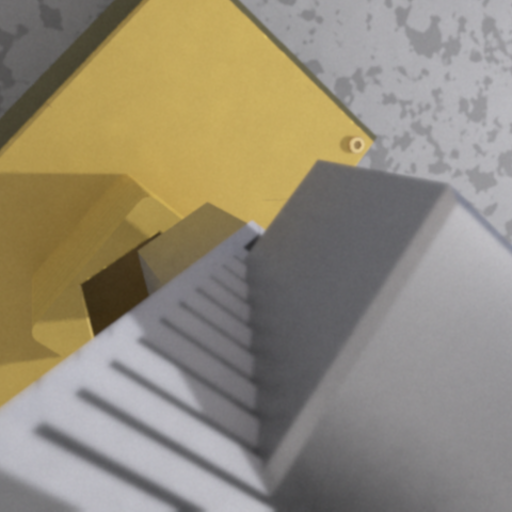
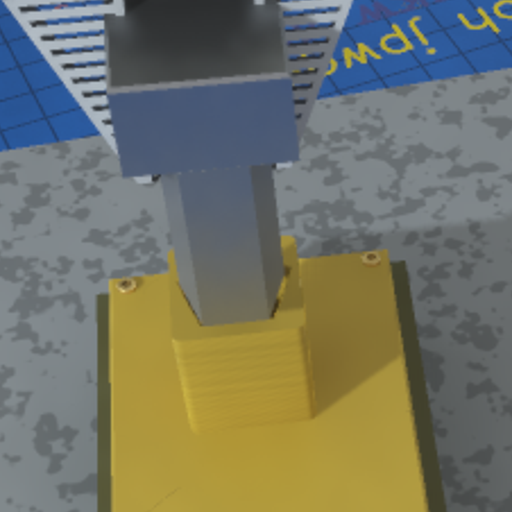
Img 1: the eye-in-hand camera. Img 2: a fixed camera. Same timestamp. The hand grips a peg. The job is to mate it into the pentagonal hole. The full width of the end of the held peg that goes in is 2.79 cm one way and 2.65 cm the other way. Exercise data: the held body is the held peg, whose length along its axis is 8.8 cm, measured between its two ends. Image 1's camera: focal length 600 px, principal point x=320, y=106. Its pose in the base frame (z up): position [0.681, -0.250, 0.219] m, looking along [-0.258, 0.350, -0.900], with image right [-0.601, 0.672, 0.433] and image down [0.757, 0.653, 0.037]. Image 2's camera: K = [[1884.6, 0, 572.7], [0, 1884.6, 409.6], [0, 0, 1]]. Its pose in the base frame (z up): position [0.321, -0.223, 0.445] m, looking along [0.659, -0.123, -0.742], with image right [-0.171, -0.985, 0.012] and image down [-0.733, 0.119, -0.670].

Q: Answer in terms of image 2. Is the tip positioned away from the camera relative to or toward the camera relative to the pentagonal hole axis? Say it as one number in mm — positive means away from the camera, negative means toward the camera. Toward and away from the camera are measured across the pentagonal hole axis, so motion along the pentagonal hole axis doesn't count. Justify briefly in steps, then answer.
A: Image 2: tip at x=233, y=291, pentagonal hole at x=235, y=287
Image 1: tip at x=202, y=269, pentagonal hole at x=152, y=304
Let g be the gap along the axis, d the offset away from image 2's camera, and s the offset to the right in image 2
s ≈ -0.6 mm
In image 2 it looks -1.0 mm out along the axis: 0.73 g + 0.69 d = -1.0
In image 1 it looks 12.1 mm across the axis (right is positive): -0.89 d - 0.45 s = 12.1
Solving: g = 11.2 mm, d = -13.3 mm
Answer: -13.3

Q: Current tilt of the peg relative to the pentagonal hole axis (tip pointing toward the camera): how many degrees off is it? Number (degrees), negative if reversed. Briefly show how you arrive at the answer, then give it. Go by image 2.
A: If it were straight, the peg would be seen about 46° from end-on
It's seen about 45° from end-on
Its tail end leans 46 - 45 = 1° toward the camera, so its tip points away from the camera
Answer: -1
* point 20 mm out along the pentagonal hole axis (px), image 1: x=170, y=339
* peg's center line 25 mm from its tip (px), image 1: x=239, y=304
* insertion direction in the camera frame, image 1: [-0.43, -0.04, 0.90]
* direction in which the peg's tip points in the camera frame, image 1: [-0.44, 0.00, 0.90]
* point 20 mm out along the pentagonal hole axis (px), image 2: x=225, y=233
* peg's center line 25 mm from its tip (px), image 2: x=223, y=222
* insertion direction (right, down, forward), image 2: [-0.01, 0.67, 0.74]
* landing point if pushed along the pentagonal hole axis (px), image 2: x=238, y=320
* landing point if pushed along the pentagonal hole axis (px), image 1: x=190, y=256

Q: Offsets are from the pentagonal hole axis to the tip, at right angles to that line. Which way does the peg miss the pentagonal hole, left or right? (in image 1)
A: right
